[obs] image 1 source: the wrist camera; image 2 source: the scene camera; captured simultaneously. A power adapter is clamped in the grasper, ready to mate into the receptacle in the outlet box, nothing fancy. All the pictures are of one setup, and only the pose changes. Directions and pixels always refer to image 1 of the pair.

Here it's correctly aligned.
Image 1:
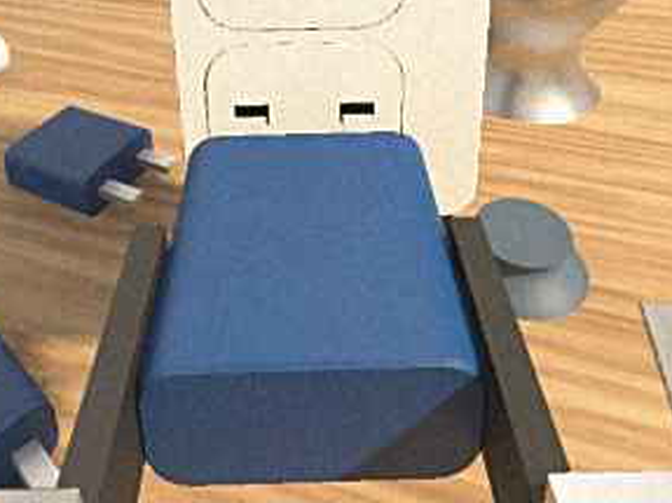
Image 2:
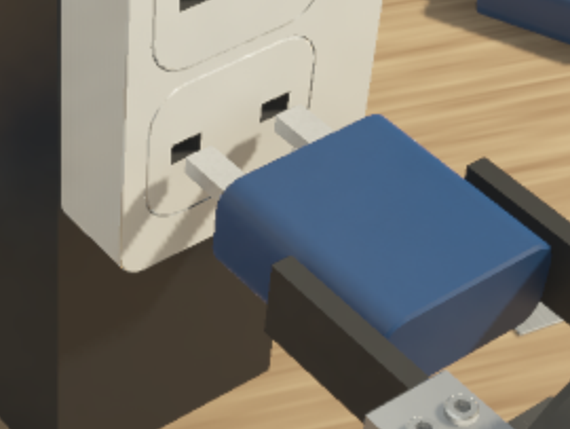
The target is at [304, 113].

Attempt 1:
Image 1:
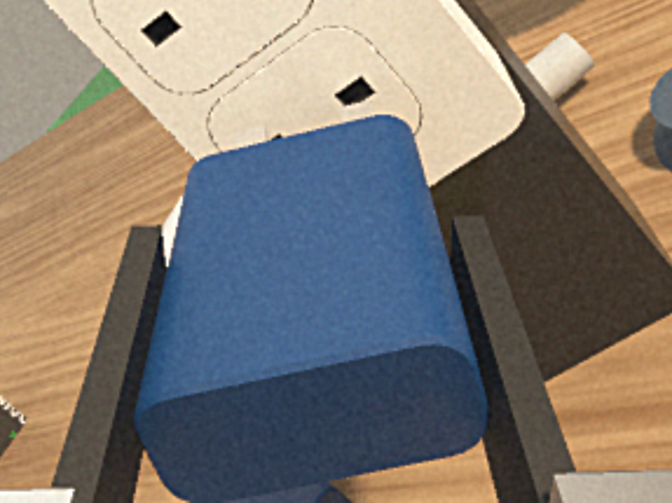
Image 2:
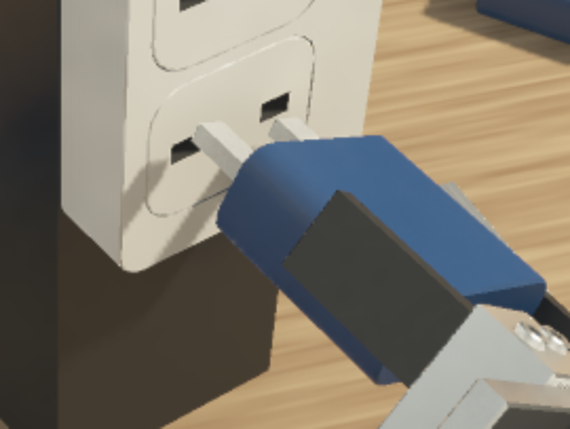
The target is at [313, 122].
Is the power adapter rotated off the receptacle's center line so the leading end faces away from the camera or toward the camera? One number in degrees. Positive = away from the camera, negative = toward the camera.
-3
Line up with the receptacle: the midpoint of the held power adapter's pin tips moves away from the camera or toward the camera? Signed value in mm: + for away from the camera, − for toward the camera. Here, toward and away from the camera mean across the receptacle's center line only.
2.0
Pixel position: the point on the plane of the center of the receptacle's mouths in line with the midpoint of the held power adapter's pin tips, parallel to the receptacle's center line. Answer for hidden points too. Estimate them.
[305, 113]

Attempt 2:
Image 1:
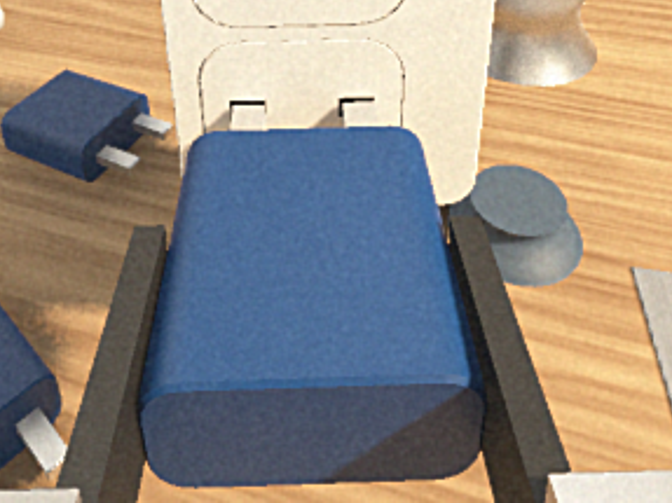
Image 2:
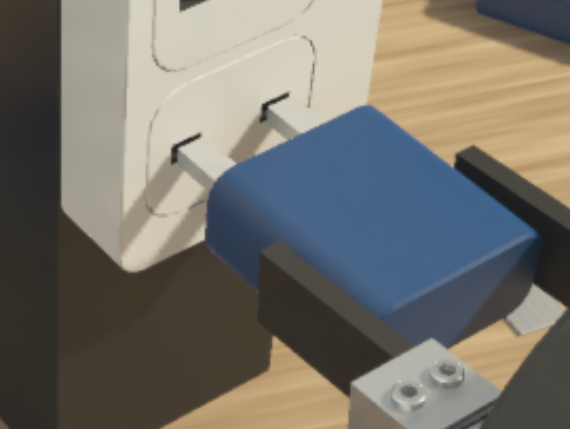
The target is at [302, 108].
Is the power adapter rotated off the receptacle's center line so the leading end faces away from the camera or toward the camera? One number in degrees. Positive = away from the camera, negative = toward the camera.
0
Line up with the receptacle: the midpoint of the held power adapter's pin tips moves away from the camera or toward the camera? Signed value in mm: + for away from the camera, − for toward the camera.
0.0
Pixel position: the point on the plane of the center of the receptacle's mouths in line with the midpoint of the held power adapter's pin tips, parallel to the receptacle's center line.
[303, 108]

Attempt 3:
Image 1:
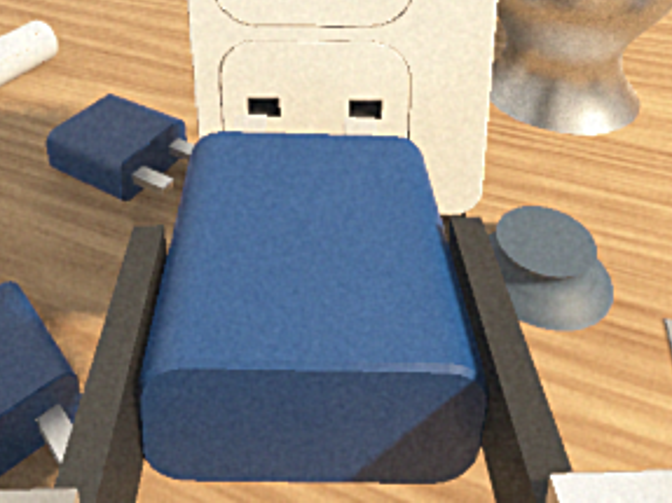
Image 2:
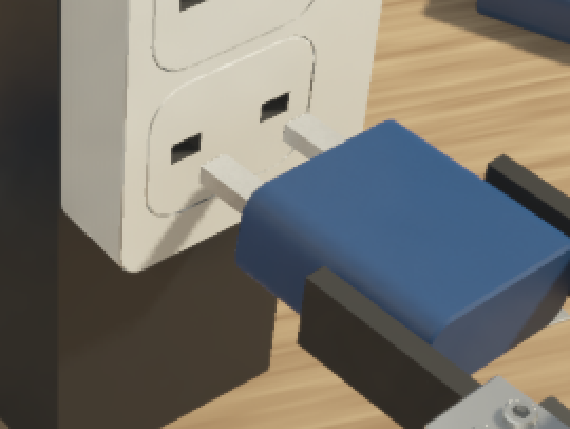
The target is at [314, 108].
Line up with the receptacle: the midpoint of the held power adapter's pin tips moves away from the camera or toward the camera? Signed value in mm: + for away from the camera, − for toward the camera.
1.7
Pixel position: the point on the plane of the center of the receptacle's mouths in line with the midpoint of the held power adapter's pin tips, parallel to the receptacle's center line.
[307, 100]

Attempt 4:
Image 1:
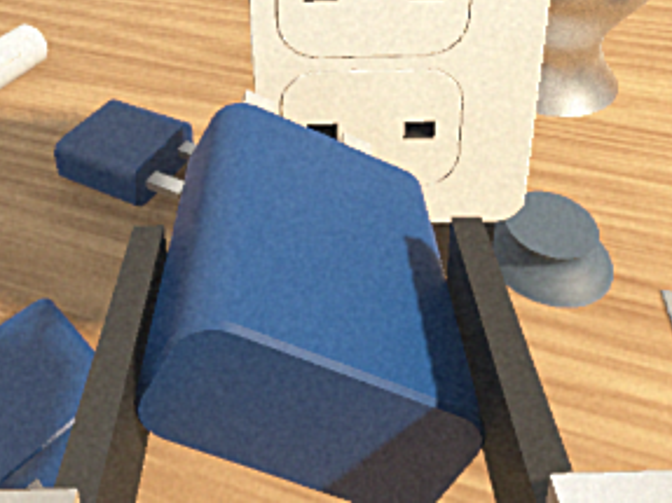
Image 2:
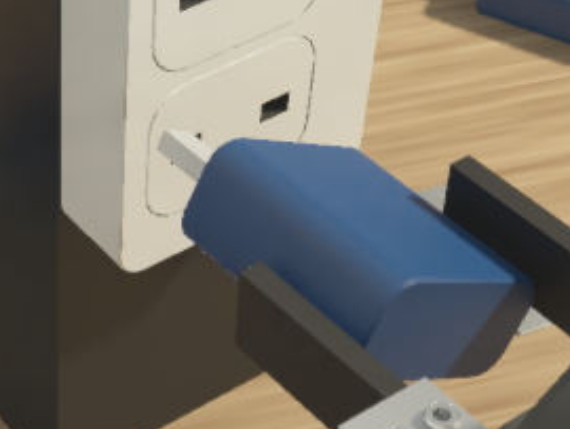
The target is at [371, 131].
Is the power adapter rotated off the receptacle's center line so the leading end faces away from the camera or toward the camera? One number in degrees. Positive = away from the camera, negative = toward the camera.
2
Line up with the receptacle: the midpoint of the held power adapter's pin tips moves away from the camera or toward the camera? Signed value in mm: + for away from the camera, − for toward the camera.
12.9
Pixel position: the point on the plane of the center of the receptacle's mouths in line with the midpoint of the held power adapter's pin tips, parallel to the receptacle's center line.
[304, 89]

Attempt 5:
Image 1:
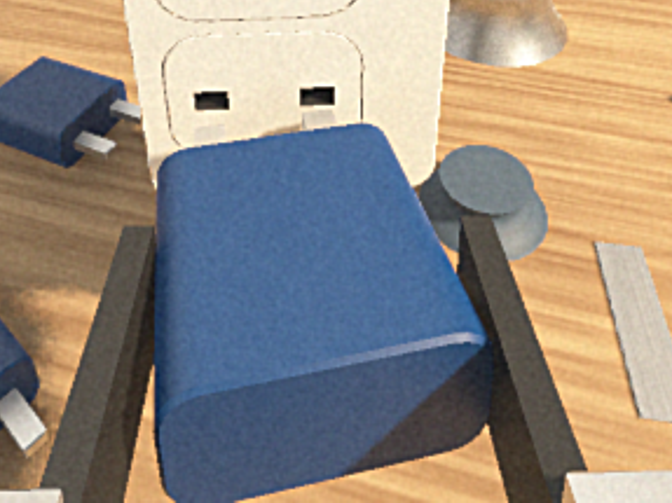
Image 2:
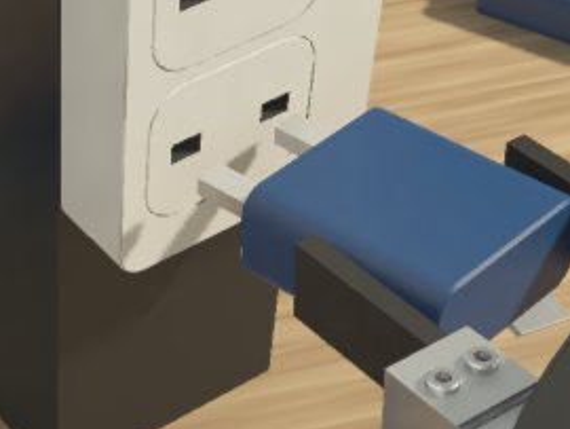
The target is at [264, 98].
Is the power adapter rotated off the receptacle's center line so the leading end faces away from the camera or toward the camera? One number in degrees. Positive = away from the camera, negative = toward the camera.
7
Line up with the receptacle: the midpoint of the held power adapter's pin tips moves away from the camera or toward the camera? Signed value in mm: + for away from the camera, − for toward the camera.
-2.5
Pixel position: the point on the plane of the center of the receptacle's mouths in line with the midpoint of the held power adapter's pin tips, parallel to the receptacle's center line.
[263, 108]
